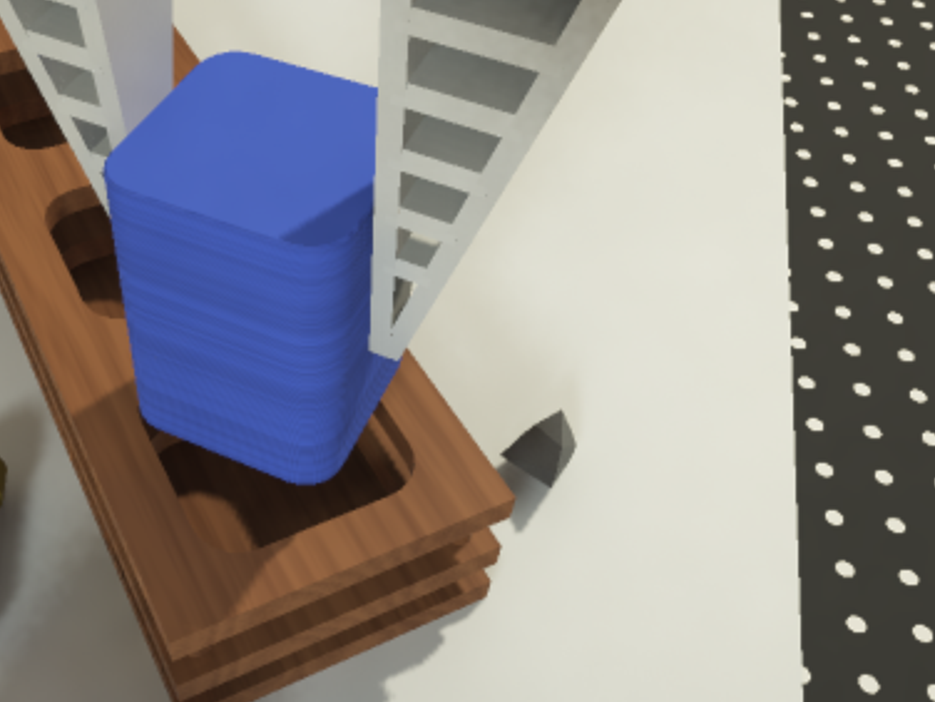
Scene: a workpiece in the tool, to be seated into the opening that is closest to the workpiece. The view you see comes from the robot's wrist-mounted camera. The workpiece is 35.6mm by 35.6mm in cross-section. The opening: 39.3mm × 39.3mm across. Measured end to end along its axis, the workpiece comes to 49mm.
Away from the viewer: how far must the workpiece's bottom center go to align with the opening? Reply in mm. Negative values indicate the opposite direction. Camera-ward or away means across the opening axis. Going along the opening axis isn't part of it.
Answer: -4.7

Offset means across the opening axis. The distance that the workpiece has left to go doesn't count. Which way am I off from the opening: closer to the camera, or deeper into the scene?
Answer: Deeper into the scene.

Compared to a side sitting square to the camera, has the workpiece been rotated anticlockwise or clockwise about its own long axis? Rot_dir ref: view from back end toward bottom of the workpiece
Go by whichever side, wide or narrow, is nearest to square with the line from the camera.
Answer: clockwise

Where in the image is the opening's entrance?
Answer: [273, 431]

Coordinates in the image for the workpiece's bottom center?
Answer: [273, 379]

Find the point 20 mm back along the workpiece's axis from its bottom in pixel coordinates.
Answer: [271, 293]

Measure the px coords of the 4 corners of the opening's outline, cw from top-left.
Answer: [124, 388], [325, 318], [433, 478], [211, 567]

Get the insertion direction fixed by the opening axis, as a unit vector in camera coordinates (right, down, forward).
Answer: [0.00, 0.66, 0.76]

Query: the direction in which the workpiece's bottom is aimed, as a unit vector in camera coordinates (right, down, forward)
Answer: [0.00, 0.67, 0.74]

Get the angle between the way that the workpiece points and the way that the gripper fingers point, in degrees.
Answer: 2

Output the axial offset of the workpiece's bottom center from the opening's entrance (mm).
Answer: 8.2

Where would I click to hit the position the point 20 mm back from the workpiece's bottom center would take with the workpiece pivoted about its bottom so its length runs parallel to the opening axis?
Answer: [272, 295]
